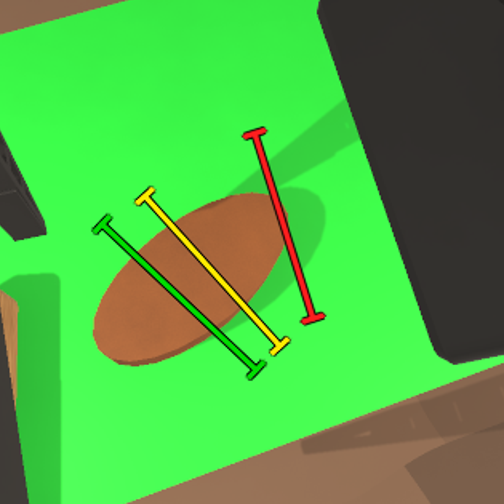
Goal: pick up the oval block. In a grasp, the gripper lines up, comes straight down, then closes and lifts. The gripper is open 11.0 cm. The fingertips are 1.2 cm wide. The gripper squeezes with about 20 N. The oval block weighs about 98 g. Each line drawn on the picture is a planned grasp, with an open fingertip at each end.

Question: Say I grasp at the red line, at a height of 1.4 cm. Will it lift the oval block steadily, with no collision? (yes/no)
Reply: no
